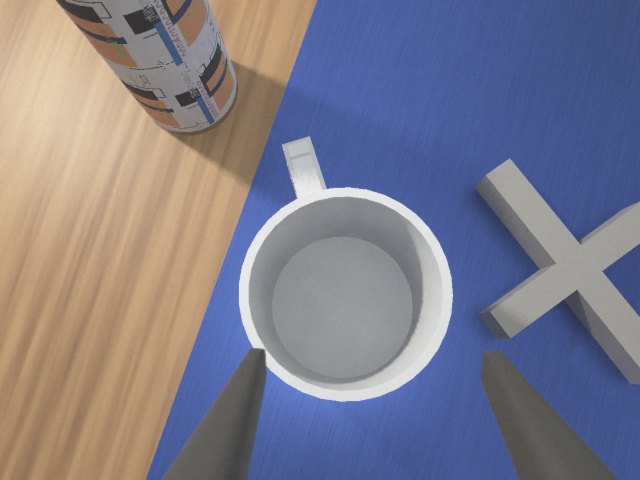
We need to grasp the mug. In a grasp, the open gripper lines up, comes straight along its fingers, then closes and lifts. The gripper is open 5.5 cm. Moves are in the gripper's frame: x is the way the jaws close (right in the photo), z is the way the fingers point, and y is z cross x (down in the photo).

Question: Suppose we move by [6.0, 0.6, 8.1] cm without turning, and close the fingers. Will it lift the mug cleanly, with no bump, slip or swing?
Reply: No
